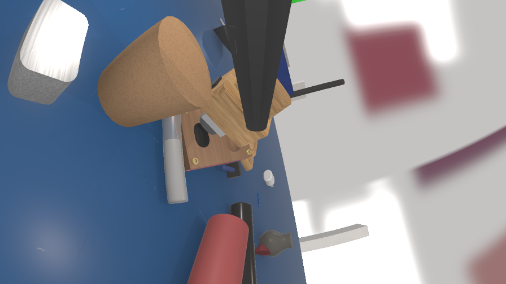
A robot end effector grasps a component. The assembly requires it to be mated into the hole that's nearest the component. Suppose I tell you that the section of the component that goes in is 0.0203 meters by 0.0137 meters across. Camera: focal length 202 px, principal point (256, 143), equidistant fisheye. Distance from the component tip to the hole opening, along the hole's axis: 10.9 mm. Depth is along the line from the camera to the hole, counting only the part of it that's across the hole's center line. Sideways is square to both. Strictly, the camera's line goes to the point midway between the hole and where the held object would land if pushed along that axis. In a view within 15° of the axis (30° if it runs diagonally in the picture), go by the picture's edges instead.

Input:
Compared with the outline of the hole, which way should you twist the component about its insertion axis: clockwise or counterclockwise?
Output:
Twist it clockwise.
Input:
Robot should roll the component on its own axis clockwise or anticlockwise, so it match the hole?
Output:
clockwise
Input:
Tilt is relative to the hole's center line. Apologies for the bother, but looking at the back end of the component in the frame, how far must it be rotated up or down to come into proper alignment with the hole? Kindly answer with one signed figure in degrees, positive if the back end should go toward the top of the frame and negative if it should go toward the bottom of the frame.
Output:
-4°
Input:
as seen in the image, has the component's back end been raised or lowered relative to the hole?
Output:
it's been raised.
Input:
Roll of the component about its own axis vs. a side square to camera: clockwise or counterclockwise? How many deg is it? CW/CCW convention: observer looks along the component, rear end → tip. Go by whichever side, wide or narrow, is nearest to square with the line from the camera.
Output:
20° counterclockwise
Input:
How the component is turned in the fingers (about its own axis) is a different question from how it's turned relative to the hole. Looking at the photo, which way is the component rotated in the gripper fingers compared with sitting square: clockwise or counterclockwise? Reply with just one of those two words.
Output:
clockwise
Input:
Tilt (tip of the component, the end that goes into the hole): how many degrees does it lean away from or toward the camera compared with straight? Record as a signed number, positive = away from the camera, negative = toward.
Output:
-4°
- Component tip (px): (208, 124)
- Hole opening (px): (201, 134)
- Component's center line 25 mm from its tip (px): (229, 112)
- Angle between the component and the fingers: 52°
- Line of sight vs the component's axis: 49°
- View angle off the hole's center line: 42°
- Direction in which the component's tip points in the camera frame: [-0.79, 0.33, 0.52]
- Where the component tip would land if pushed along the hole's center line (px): (200, 128)
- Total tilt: 6°
